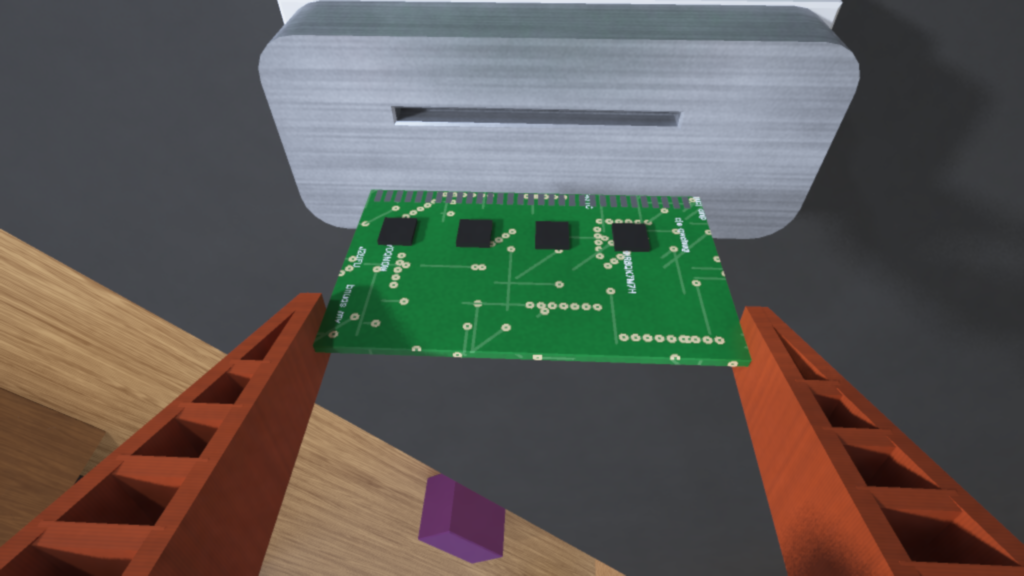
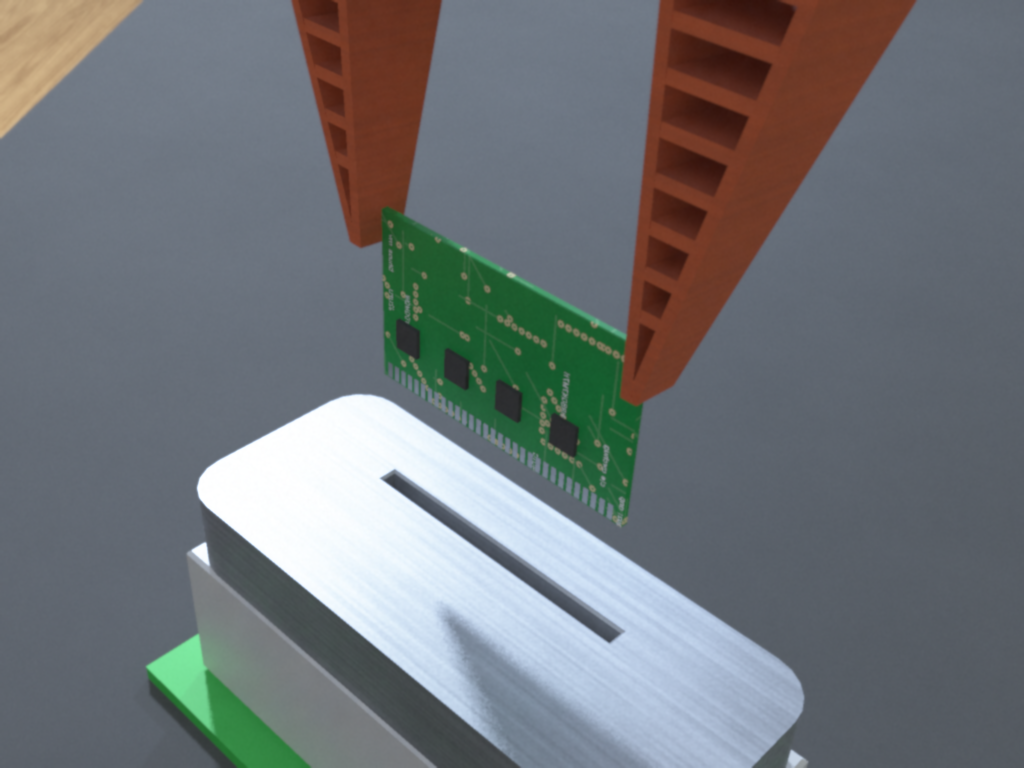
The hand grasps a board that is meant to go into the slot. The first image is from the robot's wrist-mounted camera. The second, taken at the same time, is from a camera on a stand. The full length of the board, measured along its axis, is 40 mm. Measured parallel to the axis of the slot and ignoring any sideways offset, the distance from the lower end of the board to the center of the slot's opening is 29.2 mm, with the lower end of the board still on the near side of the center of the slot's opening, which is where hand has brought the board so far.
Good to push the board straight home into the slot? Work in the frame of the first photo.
Yes. It's lined up and straight, so guide it straight in.
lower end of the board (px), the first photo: (533, 195)
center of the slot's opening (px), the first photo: (536, 118)
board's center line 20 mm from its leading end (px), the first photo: (531, 265)
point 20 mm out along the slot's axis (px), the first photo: (534, 166)
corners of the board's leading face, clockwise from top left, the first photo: (377, 189), (693, 196), (691, 202), (378, 195)
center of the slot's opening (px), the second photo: (494, 549)
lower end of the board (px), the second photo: (497, 444)
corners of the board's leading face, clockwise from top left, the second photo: (388, 376), (393, 373), (621, 521), (616, 525)
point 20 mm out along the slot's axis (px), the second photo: (497, 478)
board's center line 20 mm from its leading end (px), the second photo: (501, 361)
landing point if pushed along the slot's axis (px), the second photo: (491, 551)
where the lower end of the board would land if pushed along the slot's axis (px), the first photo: (535, 120)
